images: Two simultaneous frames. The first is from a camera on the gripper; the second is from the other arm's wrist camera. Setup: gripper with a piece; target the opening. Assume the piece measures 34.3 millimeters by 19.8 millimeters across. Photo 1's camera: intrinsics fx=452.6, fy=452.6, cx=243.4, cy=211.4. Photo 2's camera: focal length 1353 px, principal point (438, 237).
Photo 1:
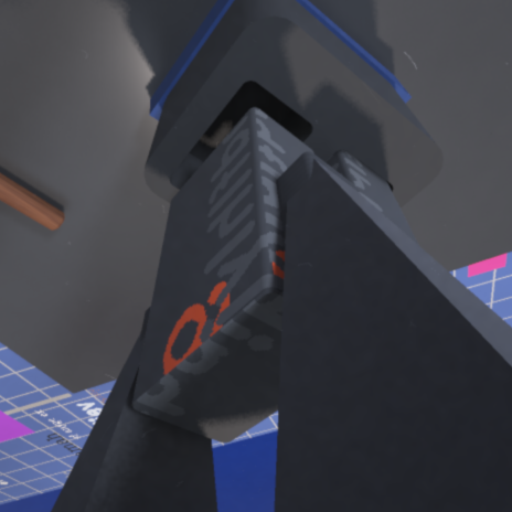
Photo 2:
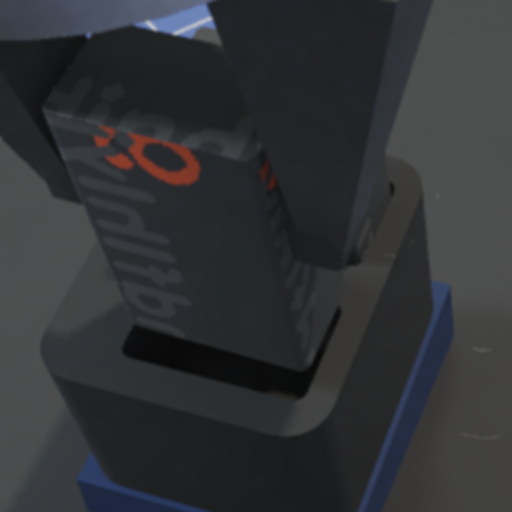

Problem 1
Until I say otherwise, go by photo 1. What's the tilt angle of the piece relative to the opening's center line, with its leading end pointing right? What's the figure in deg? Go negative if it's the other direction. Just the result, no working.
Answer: 0
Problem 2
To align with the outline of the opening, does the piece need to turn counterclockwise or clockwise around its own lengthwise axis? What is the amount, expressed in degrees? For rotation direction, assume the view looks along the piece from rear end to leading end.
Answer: Counterclockwise, 1°
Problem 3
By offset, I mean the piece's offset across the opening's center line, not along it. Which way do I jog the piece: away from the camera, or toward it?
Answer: toward
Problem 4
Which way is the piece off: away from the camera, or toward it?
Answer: away
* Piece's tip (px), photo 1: (239, 178)
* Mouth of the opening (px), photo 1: (238, 155)
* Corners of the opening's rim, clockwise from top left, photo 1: (248, 76), (316, 127), (230, 219), (165, 181)
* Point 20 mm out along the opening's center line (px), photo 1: (239, 200)
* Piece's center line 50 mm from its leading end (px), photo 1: (243, 344)
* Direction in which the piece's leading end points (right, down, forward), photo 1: [-0.02, -0.59, 0.80]
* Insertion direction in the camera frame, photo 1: [-0.02, -0.59, 0.80]
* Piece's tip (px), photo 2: (239, 303)
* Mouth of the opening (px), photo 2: (232, 329)
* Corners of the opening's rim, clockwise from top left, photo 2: (167, 261), (345, 305), (302, 403), (117, 354)
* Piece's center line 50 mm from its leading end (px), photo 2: (183, 115)
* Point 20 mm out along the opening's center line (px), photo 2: (212, 266)
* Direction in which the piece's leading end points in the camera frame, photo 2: [0.05, 0.60, 0.80]
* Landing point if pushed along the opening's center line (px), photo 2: (245, 324)
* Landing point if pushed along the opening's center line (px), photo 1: (239, 164)
